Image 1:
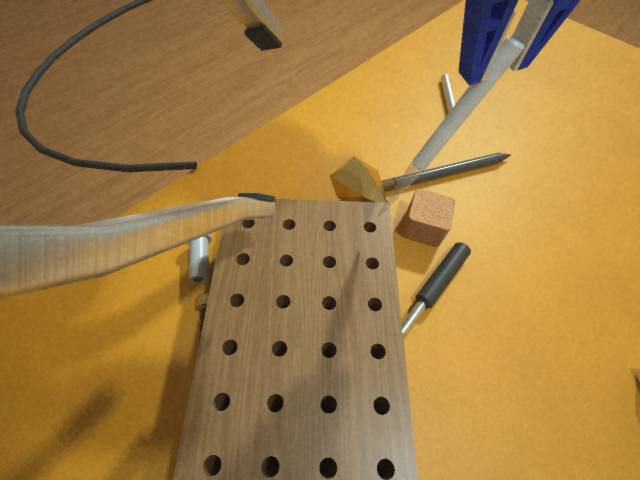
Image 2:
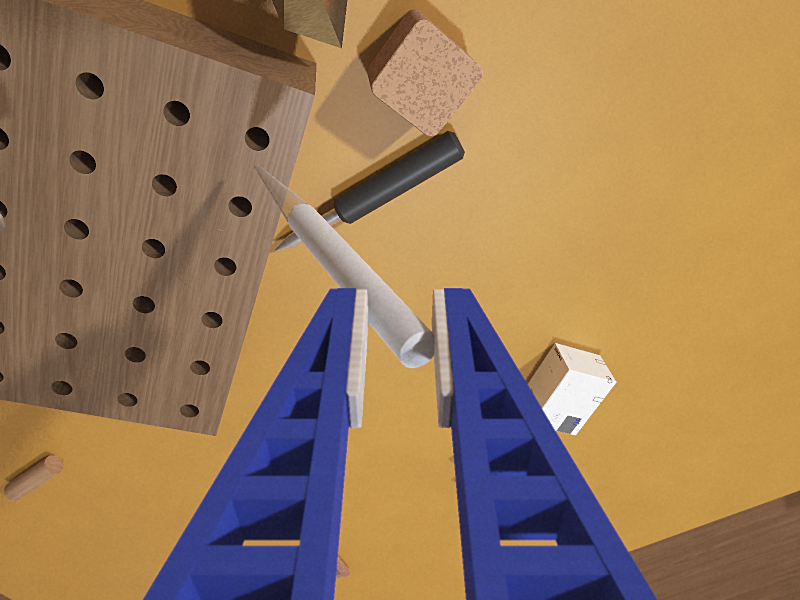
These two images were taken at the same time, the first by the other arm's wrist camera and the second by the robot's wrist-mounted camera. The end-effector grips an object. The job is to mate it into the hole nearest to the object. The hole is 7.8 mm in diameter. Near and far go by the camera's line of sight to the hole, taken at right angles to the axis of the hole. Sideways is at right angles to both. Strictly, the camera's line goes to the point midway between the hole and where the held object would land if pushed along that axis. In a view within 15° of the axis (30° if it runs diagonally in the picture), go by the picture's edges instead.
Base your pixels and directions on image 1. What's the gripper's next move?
Tilt the object's tail end 16.6° left and 14.1° to the near side, pivoting on its leading end. Move the object 2.6 mm left and 2.1 mm to the far side. Then guide it straight in.
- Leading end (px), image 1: (377, 216)
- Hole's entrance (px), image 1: (370, 227)
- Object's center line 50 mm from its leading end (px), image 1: (430, 149)
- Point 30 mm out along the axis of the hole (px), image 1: (378, 197)
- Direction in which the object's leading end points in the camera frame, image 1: [-0.38, 0.58, 0.72]
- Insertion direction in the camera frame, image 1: [-0.03, 0.51, 0.86]
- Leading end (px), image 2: (256, 166)
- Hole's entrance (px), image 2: (257, 139)
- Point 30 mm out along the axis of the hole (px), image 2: (246, 174)
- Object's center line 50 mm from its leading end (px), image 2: (315, 233)
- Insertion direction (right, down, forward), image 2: [-0.11, -0.56, 0.82]
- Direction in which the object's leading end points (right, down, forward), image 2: [-0.47, -0.49, 0.74]
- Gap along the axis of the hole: 15.5 mm
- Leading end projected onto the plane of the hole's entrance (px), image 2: (261, 148)
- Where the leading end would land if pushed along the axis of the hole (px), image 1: (373, 231)

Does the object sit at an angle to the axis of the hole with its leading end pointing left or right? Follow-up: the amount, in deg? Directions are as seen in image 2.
Left, 19.8°

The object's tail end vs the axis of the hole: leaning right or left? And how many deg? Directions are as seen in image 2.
Right, 19.8°
